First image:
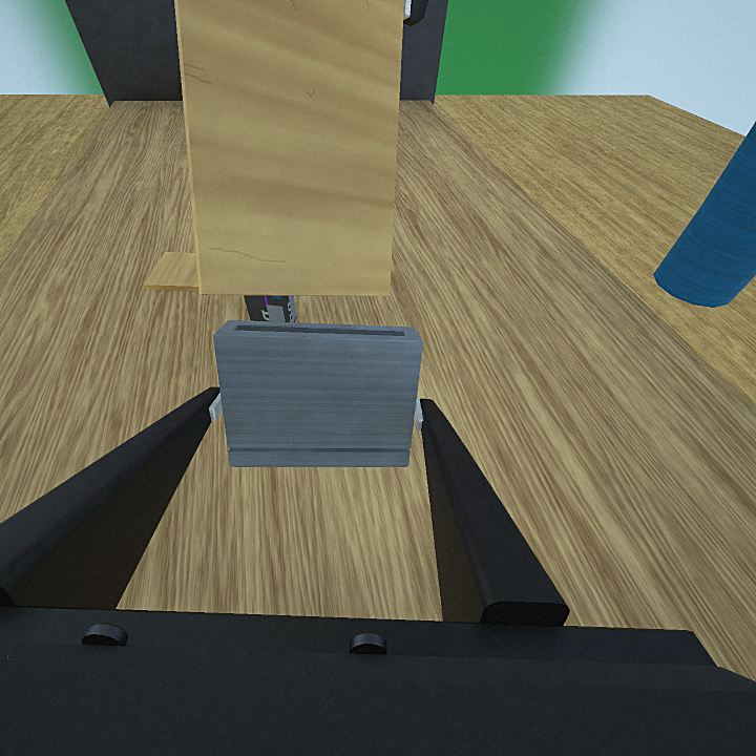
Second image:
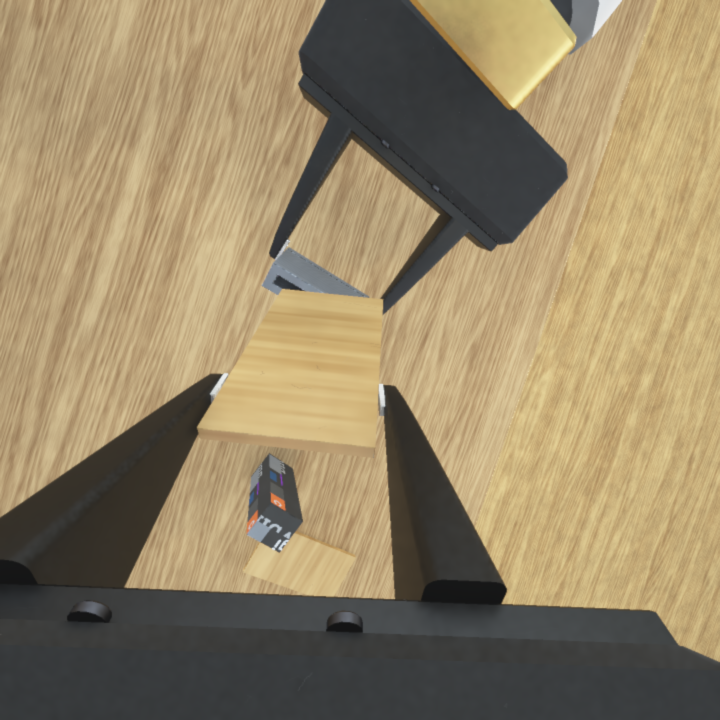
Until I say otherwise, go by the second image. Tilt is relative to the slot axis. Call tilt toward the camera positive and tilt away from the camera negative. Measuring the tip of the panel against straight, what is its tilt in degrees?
+9°
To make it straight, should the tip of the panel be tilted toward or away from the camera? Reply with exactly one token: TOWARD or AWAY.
AWAY
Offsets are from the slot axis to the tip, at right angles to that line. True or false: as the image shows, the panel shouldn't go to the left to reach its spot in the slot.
False
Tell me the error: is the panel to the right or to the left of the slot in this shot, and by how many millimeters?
To the right, 6.9 millimeters
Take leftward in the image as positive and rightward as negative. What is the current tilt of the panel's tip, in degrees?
-2°
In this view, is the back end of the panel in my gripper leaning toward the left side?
Yes
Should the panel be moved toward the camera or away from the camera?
away from the camera
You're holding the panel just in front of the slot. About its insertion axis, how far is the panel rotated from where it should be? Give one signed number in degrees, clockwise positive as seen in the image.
-28°
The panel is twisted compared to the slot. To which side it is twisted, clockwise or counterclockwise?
Counterclockwise
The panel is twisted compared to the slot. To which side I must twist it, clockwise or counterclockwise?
Clockwise
